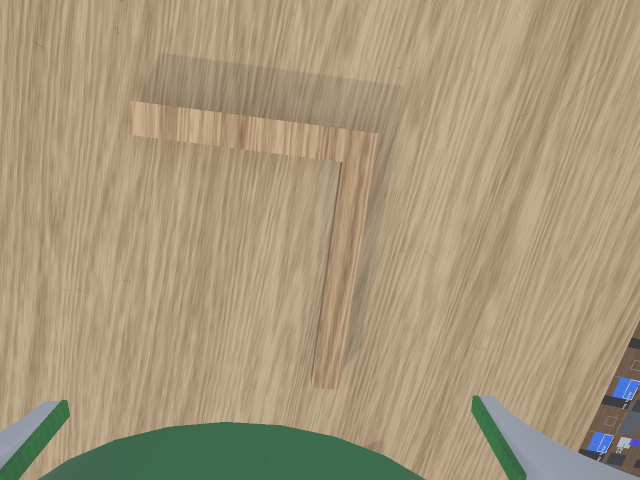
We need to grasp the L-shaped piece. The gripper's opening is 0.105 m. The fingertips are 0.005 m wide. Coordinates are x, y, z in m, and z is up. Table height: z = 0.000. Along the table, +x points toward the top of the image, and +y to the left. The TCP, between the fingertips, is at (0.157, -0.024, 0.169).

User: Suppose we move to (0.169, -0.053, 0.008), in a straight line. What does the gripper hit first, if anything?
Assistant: Nothing

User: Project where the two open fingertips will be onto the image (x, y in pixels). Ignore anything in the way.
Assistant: (254, 220) and (425, 220)

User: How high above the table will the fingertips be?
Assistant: 0.008 m

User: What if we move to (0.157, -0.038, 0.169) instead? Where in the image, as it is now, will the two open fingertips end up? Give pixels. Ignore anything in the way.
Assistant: (123, 406) and (522, 402)

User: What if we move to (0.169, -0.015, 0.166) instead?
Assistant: (33, 358) and (439, 354)
